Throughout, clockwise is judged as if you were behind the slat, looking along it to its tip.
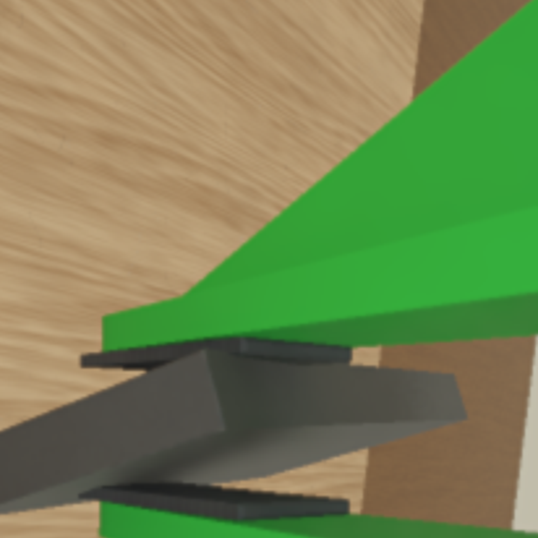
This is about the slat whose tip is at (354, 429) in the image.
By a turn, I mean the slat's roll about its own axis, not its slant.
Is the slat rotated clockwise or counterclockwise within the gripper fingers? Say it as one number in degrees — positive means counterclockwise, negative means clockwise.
17
